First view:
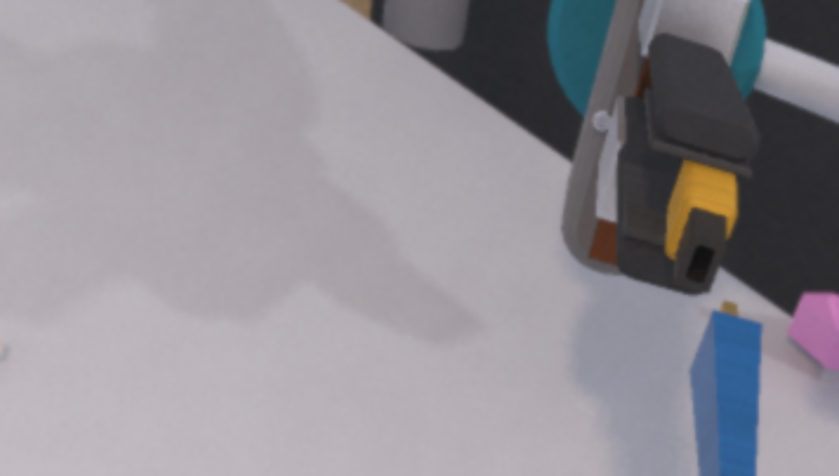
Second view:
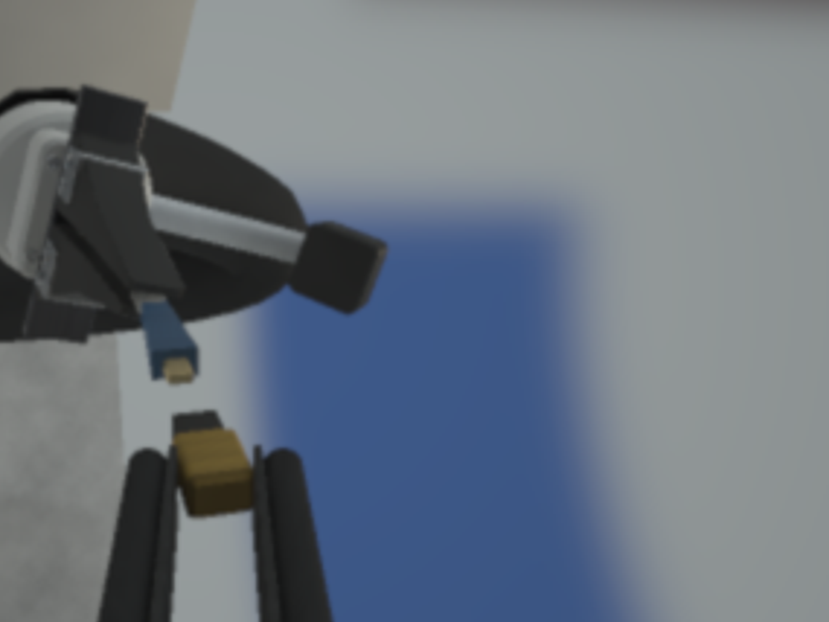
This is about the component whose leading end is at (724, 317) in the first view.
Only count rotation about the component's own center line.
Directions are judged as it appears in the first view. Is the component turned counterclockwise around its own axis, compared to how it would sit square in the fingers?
no
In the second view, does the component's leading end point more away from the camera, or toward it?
toward
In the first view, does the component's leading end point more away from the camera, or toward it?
away
